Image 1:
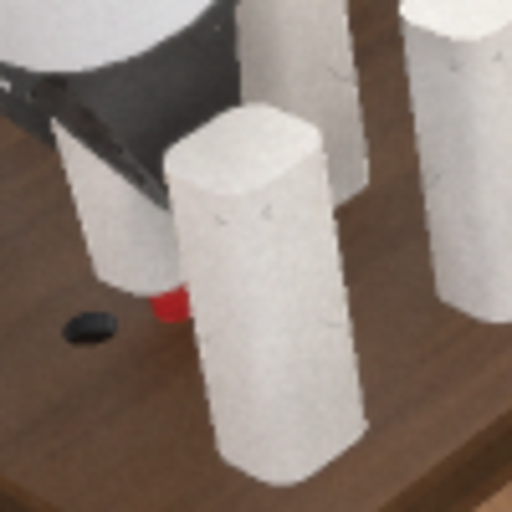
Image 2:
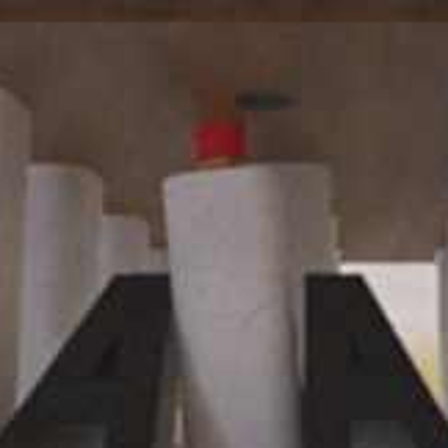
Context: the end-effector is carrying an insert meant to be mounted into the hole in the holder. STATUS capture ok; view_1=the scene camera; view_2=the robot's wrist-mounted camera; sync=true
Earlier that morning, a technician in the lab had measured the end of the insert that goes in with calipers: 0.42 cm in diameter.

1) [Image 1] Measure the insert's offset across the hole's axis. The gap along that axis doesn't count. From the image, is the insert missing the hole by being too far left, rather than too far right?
No

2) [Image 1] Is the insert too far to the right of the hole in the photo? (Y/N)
Y

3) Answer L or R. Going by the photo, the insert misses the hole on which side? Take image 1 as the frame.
R

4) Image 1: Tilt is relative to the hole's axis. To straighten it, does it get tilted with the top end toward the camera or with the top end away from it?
Top toward

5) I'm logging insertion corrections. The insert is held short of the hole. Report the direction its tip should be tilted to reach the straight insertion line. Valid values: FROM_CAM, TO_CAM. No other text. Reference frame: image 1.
FROM_CAM

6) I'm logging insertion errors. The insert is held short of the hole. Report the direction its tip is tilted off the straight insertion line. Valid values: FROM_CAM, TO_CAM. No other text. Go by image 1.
TO_CAM

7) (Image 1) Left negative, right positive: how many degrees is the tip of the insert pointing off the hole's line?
4°

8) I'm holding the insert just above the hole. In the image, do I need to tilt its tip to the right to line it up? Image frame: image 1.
No
